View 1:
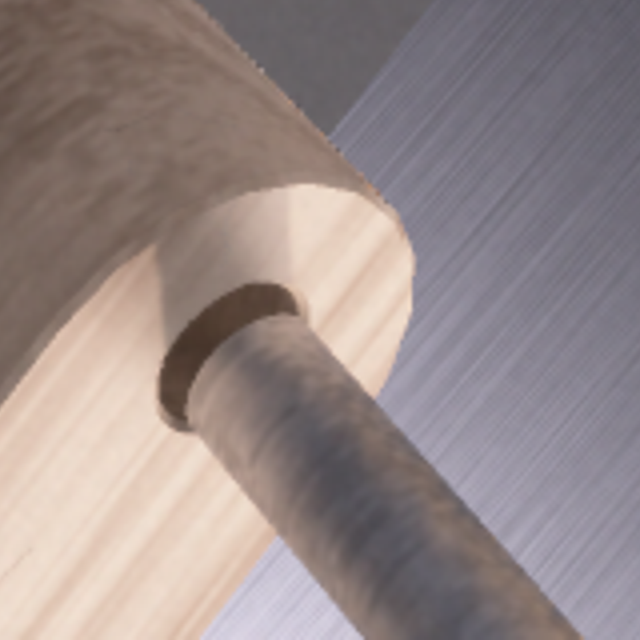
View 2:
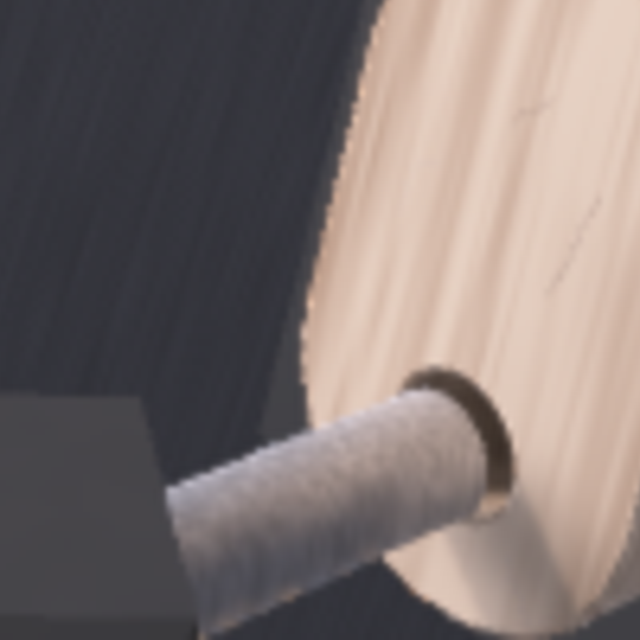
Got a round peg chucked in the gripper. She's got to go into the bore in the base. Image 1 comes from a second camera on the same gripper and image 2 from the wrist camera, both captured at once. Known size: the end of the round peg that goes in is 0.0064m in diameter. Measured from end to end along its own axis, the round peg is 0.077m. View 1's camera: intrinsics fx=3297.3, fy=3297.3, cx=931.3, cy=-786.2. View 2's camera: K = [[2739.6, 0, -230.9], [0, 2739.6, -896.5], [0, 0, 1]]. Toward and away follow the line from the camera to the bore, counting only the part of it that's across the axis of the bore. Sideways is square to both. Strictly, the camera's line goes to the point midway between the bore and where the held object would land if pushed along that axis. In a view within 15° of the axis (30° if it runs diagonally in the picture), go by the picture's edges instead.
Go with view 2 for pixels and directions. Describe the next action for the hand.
It's lined up and straight, so push it straight in.
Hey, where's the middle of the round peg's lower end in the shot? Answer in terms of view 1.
(251, 377)
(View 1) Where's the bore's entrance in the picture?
(233, 356)
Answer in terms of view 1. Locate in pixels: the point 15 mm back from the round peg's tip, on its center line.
(441, 602)
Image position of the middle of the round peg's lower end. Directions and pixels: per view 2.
(436, 453)
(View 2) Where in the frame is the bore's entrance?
(453, 445)
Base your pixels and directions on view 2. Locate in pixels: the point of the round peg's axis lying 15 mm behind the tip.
(249, 535)
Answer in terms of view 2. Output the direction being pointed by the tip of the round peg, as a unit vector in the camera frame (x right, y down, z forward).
[0.77, 0.05, 0.64]
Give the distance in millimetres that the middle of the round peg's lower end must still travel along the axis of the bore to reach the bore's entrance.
2 mm
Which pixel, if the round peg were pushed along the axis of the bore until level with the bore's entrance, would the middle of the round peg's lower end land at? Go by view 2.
(454, 446)
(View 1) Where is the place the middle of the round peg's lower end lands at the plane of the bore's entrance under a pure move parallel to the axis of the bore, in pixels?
(233, 356)
